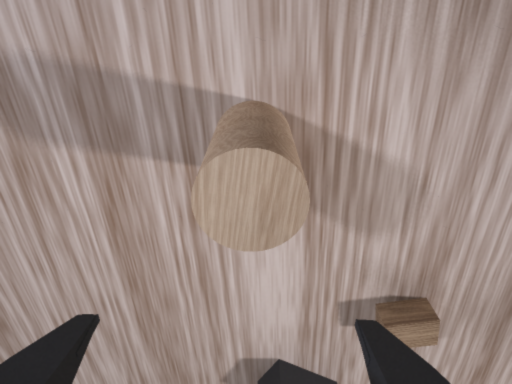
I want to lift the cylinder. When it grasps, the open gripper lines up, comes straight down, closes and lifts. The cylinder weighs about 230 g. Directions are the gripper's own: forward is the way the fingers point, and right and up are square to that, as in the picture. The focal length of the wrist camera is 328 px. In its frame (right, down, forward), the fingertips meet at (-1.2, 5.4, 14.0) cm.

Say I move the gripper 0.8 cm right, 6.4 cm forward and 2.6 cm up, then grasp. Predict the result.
It's held firmly, and lifts cleanly.
